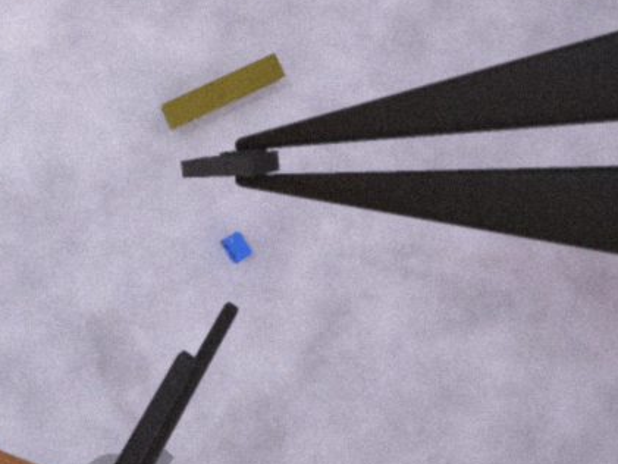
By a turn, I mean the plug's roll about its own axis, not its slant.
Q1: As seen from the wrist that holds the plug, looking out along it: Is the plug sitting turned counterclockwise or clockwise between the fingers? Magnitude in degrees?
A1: 9° counterclockwise
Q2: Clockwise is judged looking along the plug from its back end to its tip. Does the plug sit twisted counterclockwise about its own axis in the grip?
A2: Yes
